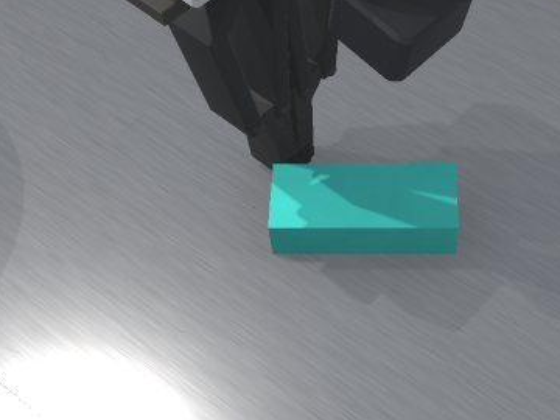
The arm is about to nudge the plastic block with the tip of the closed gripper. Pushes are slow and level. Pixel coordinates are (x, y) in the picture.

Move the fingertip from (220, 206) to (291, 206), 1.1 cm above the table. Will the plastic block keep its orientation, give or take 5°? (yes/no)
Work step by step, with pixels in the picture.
In the picture, it goes mostly right.
The center of mass is at (364, 208).
The push's line passes through the center of mass.
Pushing right, through the center of mass, slides it with almost no turn.
Answer: yes
